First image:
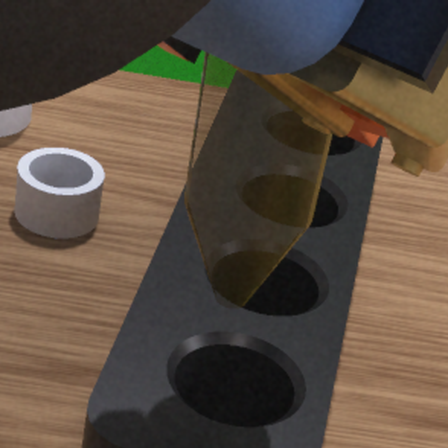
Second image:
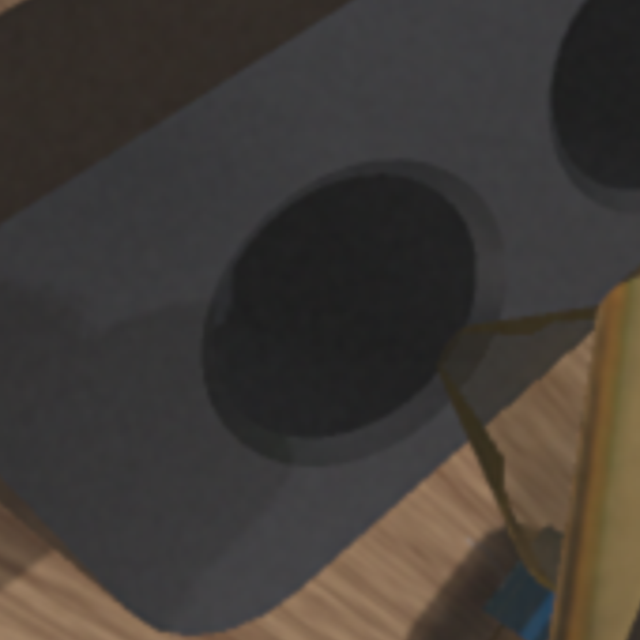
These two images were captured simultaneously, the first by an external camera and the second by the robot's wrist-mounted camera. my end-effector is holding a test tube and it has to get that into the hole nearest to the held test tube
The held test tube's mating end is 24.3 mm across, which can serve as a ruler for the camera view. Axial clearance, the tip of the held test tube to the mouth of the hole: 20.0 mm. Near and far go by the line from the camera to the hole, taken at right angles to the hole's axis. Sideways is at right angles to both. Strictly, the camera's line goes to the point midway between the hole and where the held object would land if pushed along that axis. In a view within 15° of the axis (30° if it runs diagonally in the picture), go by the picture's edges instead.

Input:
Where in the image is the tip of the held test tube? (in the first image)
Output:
[230, 299]
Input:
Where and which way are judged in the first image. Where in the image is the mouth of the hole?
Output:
[236, 377]
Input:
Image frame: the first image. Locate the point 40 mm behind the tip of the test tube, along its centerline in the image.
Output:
[265, 118]
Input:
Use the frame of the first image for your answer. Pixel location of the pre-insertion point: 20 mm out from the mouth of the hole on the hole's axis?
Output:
[255, 303]
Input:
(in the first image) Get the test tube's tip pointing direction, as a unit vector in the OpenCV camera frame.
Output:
[-0.11, 0.76, 0.64]
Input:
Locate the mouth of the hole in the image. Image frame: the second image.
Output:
[367, 313]
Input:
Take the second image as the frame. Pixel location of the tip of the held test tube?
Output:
[471, 358]
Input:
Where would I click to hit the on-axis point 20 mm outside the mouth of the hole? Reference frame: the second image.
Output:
[502, 390]
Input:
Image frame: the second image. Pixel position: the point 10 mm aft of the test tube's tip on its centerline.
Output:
[547, 396]
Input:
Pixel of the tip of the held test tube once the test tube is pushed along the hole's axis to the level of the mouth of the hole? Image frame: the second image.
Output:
[335, 282]
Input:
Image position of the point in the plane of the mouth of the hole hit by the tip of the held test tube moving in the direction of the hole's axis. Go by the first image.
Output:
[213, 373]
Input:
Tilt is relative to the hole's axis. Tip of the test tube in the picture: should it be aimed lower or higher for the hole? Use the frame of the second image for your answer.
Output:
higher
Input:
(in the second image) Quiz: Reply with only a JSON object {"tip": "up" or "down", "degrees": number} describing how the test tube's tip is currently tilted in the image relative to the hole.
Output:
{"tip": "down", "degrees": 2}
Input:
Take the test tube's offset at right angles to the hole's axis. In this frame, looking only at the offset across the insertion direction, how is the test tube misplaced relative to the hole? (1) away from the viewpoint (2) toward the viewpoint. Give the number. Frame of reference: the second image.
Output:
2
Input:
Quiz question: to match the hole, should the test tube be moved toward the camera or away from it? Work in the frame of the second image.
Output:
Away from it
